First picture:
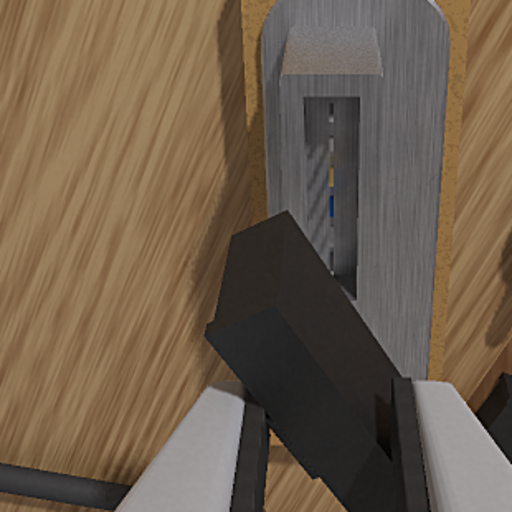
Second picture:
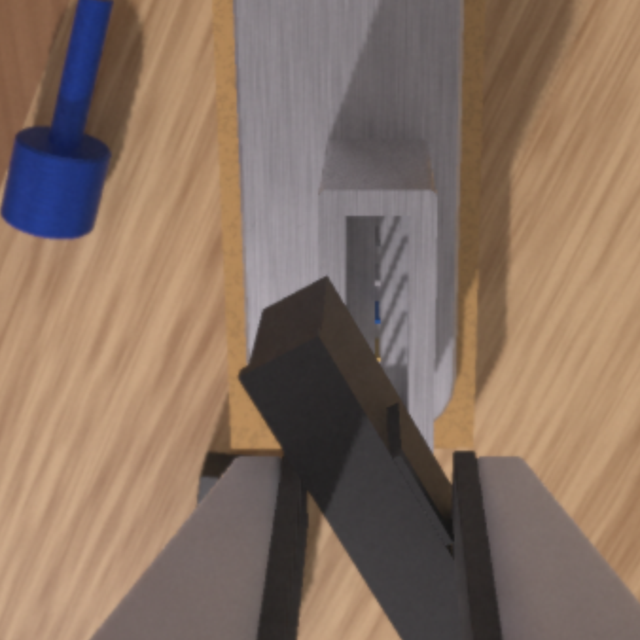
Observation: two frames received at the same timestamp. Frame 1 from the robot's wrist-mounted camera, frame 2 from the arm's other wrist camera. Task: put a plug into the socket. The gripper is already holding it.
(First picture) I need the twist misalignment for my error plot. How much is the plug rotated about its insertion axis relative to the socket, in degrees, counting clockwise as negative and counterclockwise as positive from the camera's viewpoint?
29°
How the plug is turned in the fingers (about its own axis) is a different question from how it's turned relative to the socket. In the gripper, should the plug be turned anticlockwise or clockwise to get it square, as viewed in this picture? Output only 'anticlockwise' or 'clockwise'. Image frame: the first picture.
clockwise
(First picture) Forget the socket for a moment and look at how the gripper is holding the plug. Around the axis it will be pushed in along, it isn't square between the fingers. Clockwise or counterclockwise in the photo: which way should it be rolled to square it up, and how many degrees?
clockwise, 29 degrees
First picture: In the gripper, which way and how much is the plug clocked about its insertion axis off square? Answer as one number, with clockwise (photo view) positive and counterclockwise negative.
-29°
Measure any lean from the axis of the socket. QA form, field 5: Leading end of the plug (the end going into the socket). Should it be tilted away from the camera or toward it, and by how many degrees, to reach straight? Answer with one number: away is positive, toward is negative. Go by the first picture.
4°
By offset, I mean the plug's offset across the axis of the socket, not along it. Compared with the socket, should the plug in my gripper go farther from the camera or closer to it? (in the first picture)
It should go closer to the camera.
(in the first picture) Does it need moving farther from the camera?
No.
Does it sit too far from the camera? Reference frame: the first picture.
Yes.
